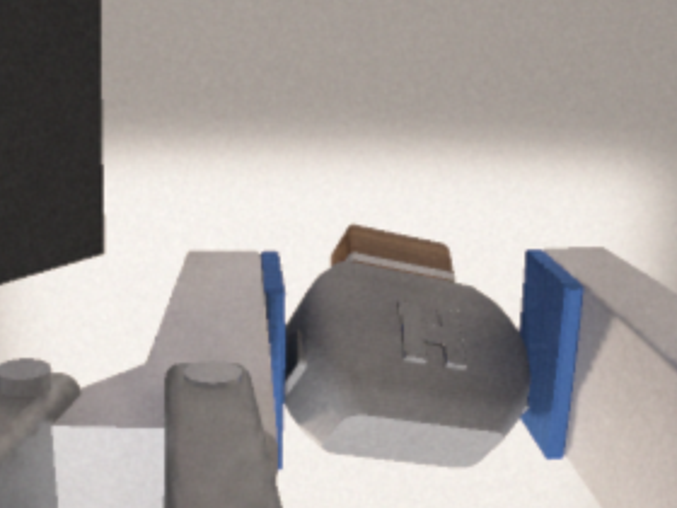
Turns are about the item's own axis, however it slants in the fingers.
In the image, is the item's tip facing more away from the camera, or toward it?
away
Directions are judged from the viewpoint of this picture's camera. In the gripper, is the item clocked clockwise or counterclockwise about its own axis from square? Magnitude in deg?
clockwise, 18 deg
